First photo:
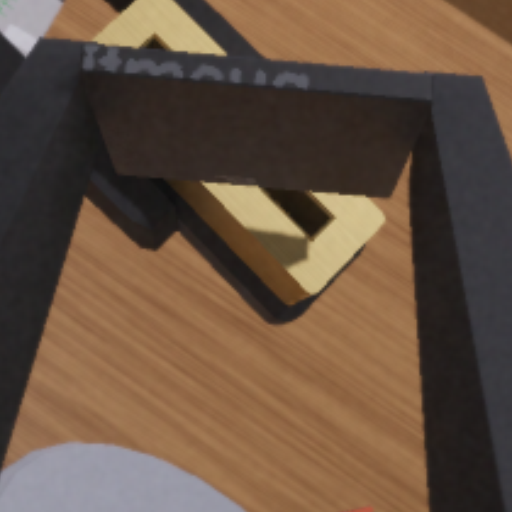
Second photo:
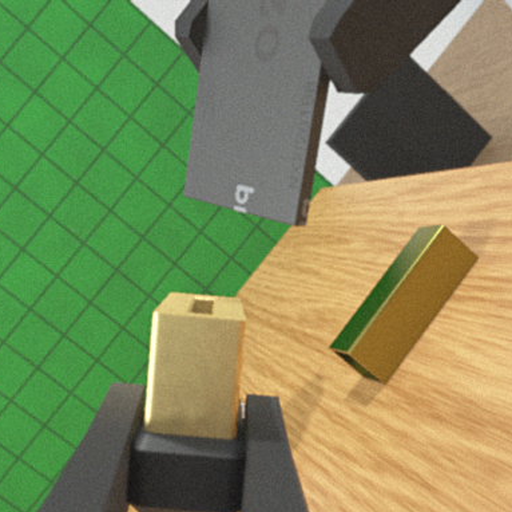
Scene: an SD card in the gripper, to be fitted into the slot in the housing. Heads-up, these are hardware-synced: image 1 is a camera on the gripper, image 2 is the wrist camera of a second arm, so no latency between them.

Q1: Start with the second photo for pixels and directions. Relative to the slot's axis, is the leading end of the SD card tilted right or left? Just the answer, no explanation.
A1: left
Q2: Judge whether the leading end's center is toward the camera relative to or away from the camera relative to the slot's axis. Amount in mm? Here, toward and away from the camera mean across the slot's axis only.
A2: away, 4.5 mm
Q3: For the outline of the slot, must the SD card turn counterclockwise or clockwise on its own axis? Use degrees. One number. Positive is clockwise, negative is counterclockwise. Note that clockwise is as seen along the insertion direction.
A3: 39
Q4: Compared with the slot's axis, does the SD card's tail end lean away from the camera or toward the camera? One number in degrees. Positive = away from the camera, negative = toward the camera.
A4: -8
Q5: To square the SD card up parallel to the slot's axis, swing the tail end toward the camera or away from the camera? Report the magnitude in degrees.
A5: away, 8°
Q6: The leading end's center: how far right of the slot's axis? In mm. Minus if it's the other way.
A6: 3.9
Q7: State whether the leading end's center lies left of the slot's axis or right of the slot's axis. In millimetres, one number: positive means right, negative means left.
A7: 3.9
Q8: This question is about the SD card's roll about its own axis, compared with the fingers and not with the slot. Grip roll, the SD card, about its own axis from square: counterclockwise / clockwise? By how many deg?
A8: 0°
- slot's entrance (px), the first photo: (232, 135)
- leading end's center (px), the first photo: (254, 175)
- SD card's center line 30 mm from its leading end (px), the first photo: (256, 80)
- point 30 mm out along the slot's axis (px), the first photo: (279, 63)
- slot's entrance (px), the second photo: (203, 304)
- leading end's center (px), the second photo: (240, 210)
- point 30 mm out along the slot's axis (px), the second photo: (222, 74)
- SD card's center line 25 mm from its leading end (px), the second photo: (268, 19)
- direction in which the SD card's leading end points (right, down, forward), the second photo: [-0.14, 0.96, 0.24]
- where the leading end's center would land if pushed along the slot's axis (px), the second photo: (232, 304)
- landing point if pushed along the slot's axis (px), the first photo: (235, 197)
